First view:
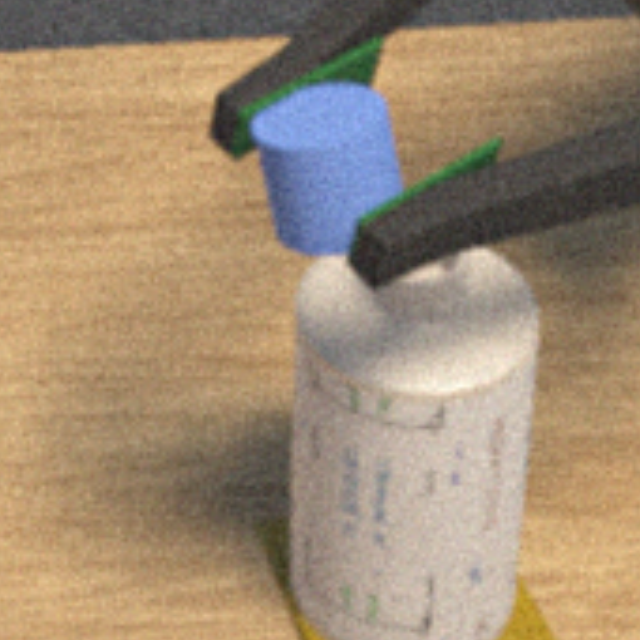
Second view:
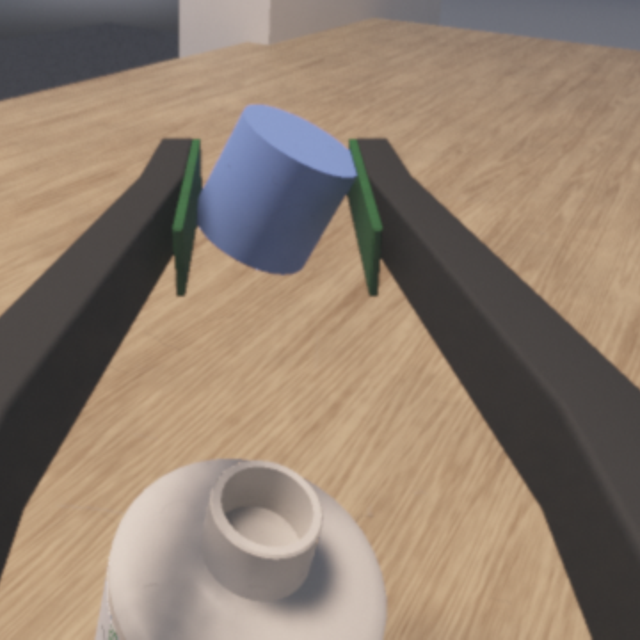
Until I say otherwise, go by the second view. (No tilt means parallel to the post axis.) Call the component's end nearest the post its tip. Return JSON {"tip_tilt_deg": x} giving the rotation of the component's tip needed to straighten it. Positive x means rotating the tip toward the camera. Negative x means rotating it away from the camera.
{"tip_tilt_deg": -3.3}
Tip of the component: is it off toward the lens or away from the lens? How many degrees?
Toward the lens, 3.3°
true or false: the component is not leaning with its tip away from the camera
true
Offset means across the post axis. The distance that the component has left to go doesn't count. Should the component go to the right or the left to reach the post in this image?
The right
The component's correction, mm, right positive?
15.9 mm
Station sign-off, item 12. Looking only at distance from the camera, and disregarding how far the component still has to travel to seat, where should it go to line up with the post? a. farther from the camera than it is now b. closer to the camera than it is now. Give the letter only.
b
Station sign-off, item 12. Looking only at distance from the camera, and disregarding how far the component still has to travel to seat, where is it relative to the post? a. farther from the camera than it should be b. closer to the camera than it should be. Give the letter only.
a
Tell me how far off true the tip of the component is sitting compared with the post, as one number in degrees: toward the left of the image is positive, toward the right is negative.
14.8°
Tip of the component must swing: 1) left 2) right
2
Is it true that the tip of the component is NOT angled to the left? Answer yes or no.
no
